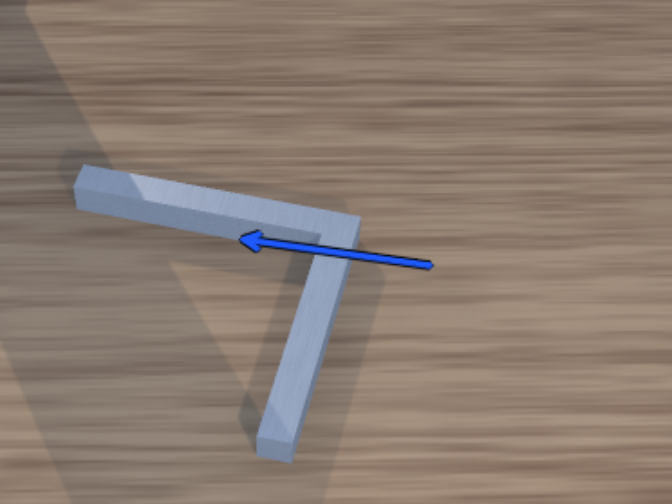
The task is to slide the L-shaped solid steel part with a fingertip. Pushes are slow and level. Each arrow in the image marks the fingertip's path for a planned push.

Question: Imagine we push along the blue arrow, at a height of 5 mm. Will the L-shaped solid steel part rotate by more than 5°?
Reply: Yes
